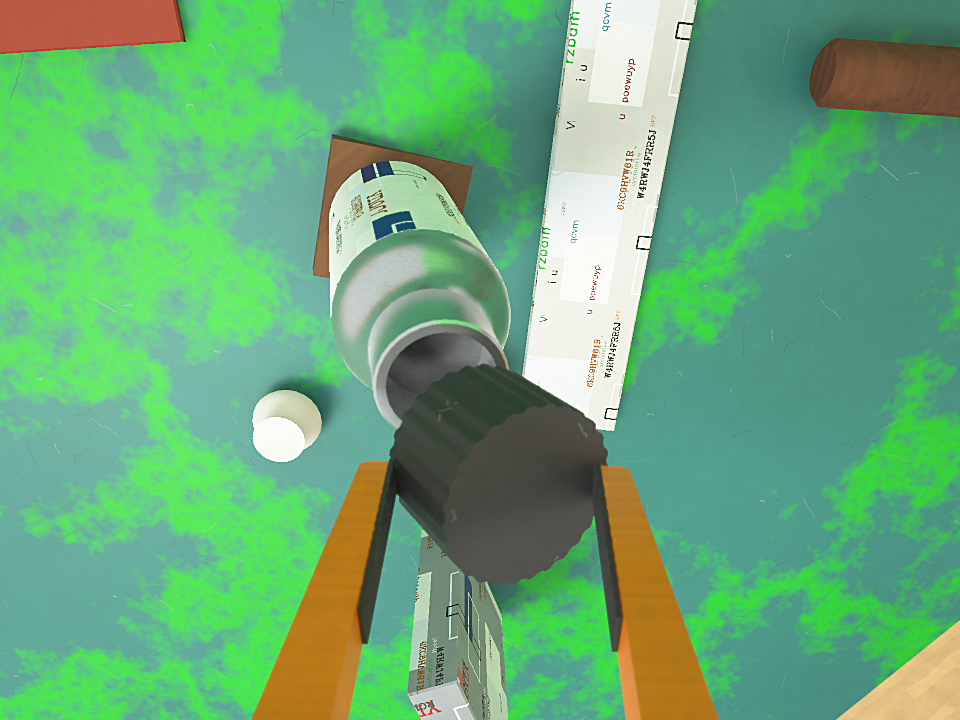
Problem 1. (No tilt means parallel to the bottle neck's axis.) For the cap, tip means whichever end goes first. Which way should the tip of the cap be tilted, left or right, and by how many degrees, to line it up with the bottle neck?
Right, 20 degrees
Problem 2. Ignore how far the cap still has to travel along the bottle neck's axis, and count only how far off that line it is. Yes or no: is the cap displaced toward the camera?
No
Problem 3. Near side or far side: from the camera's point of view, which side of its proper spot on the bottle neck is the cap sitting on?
Far side
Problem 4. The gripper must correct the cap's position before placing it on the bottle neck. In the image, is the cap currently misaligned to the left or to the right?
To the right
